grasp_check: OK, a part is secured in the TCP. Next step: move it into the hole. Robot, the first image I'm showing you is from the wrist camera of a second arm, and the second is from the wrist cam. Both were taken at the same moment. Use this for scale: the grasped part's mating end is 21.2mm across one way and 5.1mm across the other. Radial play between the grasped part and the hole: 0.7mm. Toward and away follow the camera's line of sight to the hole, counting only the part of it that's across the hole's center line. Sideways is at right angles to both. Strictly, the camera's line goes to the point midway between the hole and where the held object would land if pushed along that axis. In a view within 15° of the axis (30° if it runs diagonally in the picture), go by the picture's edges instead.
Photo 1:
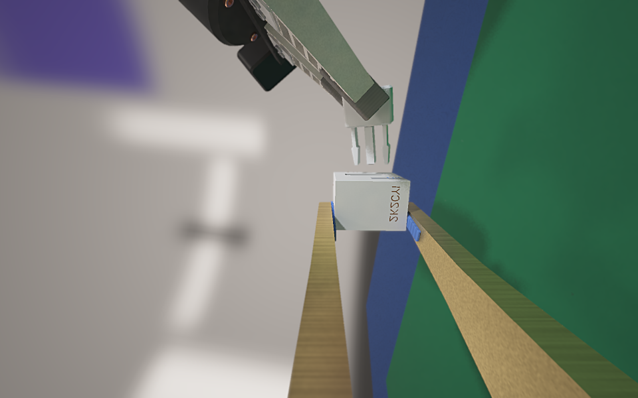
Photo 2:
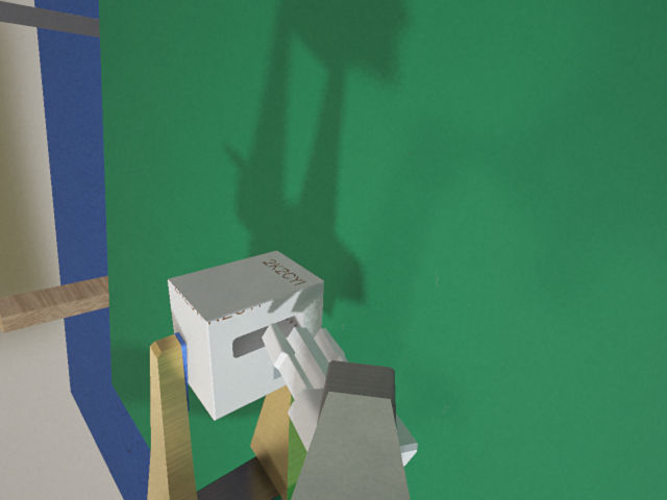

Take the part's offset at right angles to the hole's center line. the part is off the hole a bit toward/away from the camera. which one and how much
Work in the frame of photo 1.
away, 3 mm
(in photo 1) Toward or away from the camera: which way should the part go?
Toward the camera
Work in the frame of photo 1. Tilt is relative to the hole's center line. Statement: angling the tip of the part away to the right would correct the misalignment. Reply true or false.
false
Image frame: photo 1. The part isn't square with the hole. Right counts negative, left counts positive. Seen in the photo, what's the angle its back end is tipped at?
7°
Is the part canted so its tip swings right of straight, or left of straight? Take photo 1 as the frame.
Right
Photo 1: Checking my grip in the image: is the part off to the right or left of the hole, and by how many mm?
Right, 4 mm
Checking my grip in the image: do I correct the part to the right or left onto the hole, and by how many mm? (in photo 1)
Left, 4 mm
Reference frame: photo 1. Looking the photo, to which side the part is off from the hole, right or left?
Right
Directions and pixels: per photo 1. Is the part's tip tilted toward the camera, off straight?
No.
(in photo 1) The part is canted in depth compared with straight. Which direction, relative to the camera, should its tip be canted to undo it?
Toward the camera
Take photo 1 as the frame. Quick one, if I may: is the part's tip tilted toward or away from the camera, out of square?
Away
